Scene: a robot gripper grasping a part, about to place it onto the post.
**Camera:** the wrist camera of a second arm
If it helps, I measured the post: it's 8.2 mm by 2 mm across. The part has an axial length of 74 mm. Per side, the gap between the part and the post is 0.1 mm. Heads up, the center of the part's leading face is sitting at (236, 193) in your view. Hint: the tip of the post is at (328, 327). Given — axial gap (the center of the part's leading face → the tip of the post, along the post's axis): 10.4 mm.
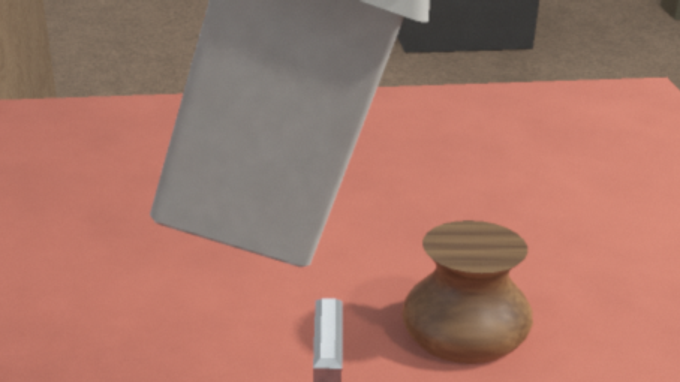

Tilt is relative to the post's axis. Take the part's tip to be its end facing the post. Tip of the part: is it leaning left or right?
Left.
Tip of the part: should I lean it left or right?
Right.
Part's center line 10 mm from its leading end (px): (284, 44)
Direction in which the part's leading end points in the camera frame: [-0.32, 0.79, 0.53]
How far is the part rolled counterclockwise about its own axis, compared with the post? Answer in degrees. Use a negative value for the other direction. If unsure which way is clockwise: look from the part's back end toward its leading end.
1
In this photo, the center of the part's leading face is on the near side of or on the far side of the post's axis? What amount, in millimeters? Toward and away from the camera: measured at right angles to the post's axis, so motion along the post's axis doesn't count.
0 mm
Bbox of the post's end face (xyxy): [320, 298, 335, 358]
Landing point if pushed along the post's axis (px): (241, 326)
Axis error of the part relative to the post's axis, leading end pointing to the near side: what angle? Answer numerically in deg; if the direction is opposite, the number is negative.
5
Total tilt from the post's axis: 19°
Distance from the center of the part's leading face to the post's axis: 6 mm
